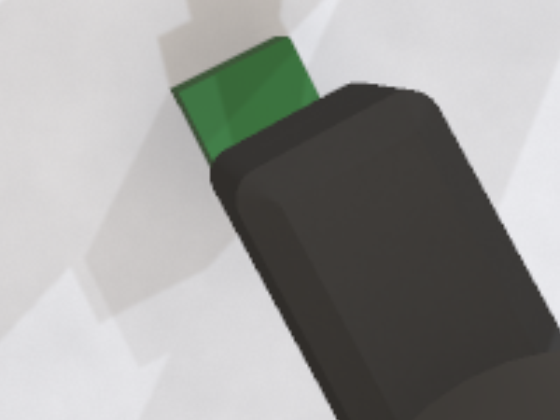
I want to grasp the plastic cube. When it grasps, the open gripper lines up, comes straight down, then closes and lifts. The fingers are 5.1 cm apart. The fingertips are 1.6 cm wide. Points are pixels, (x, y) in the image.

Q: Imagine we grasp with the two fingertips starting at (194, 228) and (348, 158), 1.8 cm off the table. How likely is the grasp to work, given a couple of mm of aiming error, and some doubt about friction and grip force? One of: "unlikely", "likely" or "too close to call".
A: too close to call
